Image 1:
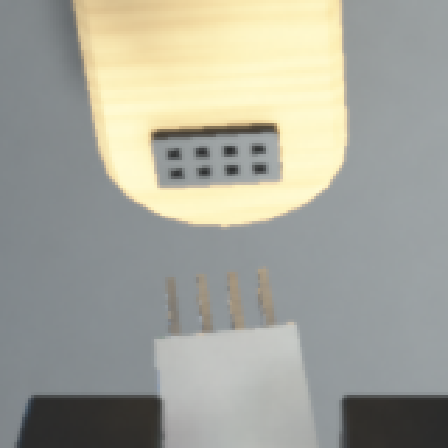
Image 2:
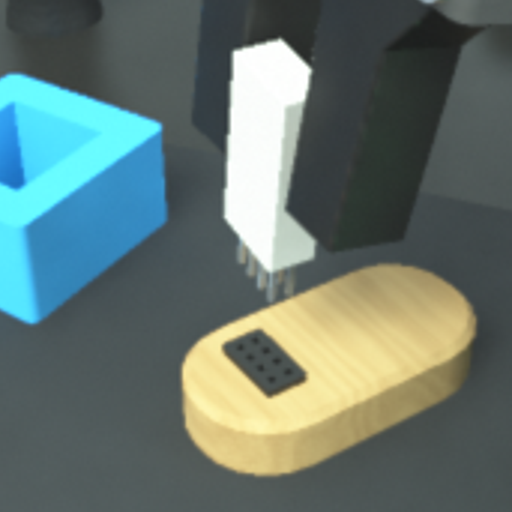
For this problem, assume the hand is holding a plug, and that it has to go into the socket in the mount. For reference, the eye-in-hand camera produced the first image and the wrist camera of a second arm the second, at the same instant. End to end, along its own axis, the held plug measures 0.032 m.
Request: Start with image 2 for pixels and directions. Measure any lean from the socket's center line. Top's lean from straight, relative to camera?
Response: 6° toward the camera.
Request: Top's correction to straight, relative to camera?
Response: 6° away from the camera.
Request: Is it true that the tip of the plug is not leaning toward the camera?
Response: Yes
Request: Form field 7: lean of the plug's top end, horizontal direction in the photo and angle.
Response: Right, 4°
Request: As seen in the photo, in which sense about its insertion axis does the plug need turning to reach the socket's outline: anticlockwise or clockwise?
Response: anticlockwise
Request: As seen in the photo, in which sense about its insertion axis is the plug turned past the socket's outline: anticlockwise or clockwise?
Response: clockwise
